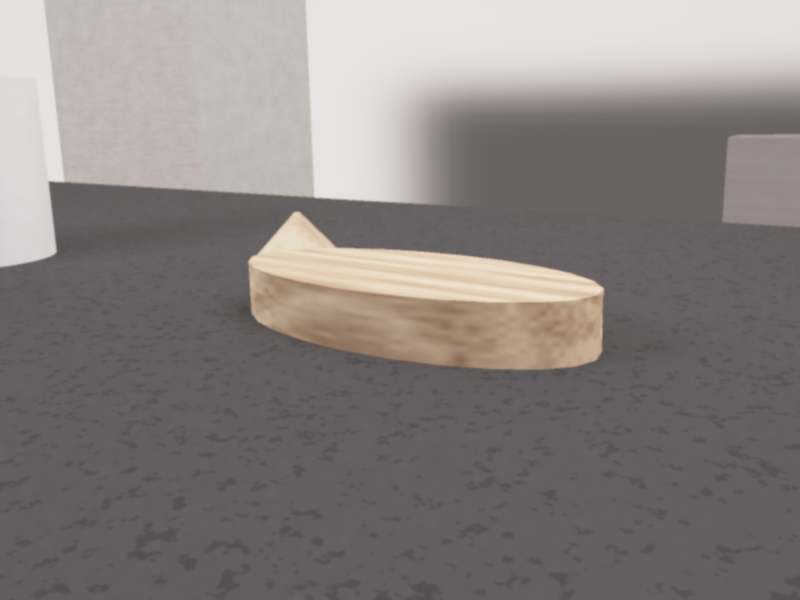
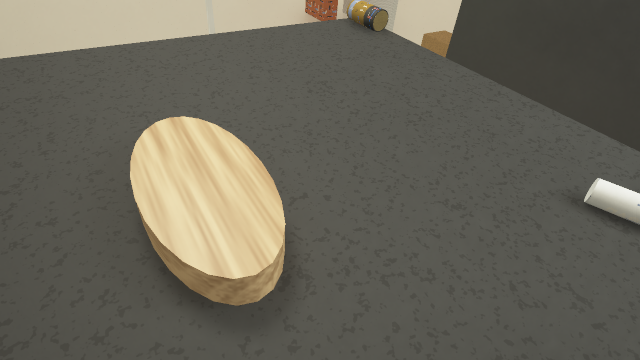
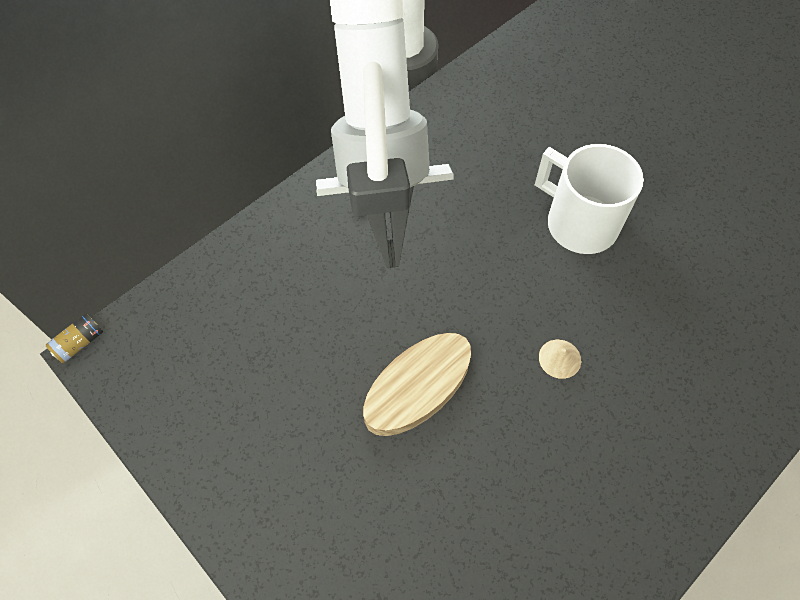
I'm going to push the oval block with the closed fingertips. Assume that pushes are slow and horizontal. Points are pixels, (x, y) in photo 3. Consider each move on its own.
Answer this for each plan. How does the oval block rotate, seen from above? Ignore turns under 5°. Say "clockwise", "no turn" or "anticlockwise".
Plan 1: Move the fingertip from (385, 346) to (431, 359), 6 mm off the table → clockwise
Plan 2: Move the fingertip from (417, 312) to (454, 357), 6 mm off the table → clockwise
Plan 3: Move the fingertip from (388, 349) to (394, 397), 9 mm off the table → anticlockwise
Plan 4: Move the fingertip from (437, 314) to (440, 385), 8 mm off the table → clockwise
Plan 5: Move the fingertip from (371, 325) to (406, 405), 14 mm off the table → anticlockwise
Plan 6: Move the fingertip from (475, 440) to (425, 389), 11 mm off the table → no turn
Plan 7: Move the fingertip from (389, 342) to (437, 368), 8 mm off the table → clockwise
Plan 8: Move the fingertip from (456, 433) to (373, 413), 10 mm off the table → clockwise
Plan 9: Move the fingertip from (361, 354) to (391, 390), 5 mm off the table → anticlockwise
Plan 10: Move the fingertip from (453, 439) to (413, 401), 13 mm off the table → clockwise
